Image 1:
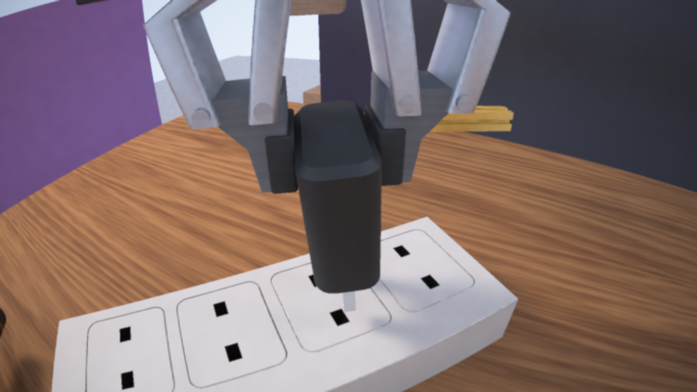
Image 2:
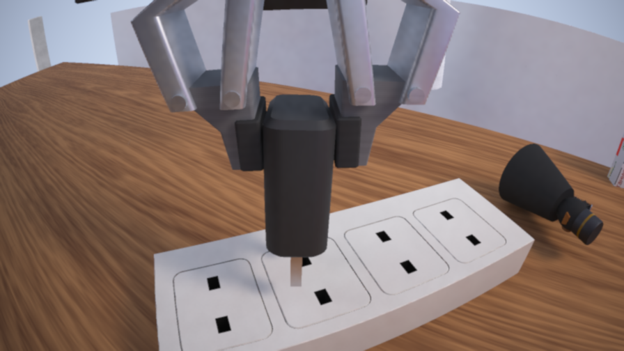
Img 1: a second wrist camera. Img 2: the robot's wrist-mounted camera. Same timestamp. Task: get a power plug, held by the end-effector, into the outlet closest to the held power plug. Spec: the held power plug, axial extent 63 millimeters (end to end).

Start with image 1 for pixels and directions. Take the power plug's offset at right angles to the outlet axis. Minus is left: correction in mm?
-7.0 mm
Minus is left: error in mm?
7.0 mm
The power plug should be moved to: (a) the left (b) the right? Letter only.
a
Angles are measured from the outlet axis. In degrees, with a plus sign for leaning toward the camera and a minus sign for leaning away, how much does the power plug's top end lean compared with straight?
+7°
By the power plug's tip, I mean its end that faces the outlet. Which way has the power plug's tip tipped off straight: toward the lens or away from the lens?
Away from the lens, by 7°.
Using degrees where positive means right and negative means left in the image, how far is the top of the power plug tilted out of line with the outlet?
-3°
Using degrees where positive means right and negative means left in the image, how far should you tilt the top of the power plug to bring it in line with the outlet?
3°
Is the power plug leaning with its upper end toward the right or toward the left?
Its upper end is leaning toward the left.
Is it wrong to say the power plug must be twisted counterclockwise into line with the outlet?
No
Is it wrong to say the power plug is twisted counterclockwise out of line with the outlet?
Yes
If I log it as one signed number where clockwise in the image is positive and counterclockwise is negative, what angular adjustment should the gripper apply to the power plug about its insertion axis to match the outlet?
-18°
